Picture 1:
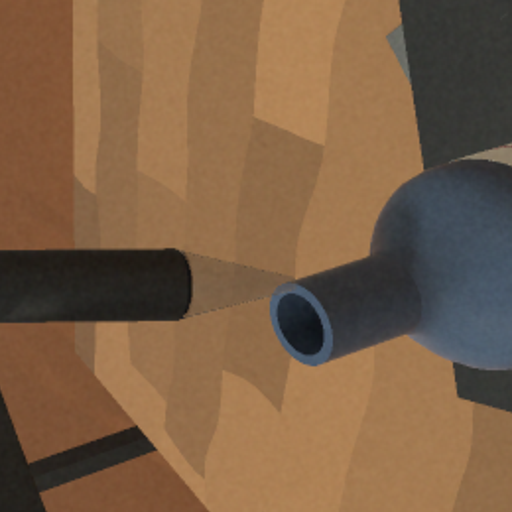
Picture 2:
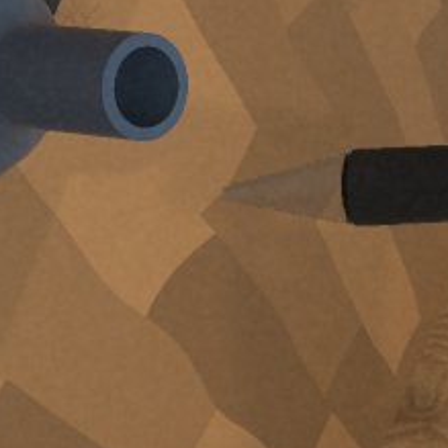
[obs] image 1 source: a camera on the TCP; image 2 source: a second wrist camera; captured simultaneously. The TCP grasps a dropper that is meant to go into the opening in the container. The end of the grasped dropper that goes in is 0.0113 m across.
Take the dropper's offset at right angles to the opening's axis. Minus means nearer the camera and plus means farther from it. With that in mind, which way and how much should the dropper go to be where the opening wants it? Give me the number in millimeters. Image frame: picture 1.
+15 mm

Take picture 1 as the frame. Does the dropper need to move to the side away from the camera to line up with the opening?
Yes

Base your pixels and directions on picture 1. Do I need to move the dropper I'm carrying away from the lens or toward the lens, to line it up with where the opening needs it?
I need to move it away from the lens.

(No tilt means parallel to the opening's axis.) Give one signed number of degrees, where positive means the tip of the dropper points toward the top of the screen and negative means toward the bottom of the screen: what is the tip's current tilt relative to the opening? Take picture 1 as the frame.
-17

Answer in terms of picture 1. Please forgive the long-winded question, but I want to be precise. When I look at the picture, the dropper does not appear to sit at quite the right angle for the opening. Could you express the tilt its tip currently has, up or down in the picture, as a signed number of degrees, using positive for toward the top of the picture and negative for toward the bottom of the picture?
-17°

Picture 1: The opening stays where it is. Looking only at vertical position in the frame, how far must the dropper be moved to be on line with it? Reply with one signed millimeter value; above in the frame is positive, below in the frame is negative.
-7 mm

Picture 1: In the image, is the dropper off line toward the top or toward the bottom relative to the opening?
Toward the top

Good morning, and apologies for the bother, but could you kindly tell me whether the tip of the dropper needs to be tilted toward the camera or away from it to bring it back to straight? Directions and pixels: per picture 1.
Away

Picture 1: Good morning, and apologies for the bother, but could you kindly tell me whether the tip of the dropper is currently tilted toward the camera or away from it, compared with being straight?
Toward
